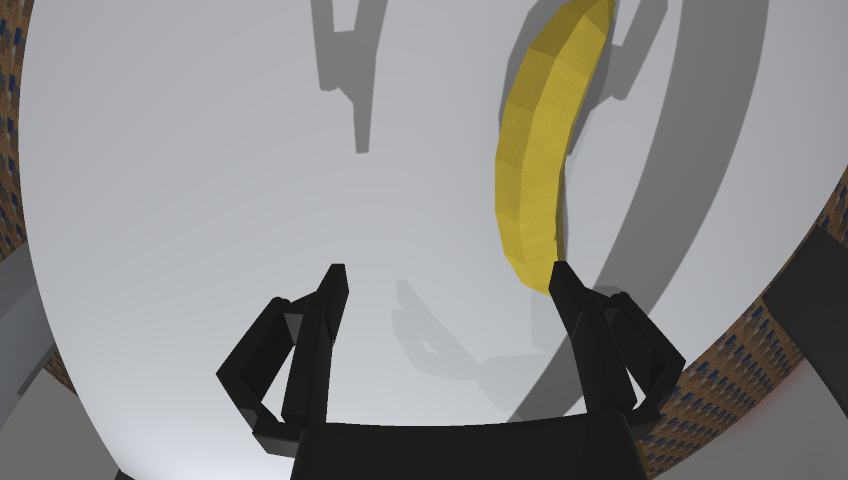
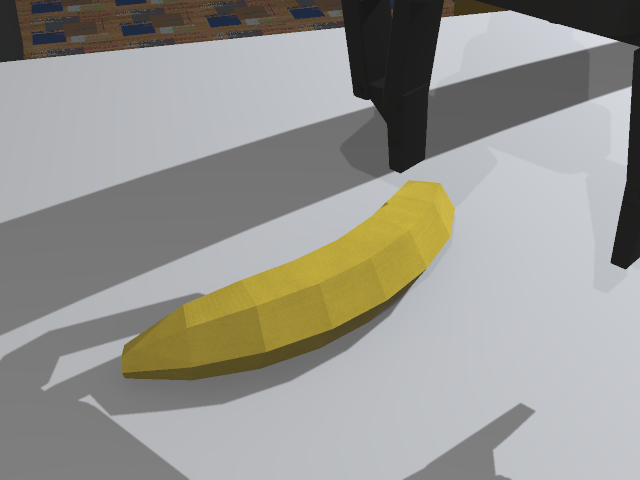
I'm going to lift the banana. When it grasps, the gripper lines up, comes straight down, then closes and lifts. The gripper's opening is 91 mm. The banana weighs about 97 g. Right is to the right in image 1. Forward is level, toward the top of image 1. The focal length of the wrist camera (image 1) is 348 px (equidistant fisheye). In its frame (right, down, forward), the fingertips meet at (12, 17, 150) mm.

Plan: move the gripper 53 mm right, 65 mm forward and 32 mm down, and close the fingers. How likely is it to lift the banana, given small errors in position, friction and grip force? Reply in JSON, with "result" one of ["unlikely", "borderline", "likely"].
{"result": "likely"}

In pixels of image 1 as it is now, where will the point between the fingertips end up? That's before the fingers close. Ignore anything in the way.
(565, 119)

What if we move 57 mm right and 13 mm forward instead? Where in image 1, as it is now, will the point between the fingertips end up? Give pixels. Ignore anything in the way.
(579, 252)

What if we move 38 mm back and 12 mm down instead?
(446, 322)

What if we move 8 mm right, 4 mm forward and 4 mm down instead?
(469, 266)

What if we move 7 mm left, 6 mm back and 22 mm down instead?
(433, 262)
